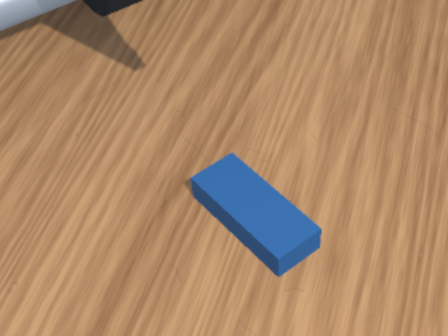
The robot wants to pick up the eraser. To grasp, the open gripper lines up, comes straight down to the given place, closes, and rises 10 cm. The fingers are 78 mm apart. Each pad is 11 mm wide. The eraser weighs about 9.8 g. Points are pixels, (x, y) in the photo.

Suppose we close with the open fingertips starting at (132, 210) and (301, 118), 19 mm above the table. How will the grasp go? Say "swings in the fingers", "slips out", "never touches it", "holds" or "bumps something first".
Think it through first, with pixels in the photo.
Way in: clear.
Between the pads: nothing. They close 8 mm short of it.
Answer: never touches it
